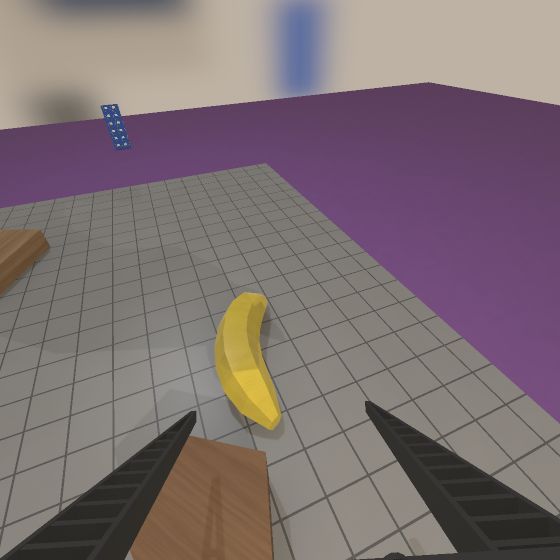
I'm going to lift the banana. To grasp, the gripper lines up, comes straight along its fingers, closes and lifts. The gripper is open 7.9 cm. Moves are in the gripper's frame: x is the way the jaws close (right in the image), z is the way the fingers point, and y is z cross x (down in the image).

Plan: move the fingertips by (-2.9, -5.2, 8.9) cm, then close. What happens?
The fingers miss it, and close on air.

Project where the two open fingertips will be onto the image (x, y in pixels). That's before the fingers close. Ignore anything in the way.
(184, 298) and (289, 293)

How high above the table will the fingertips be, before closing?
4.1 cm
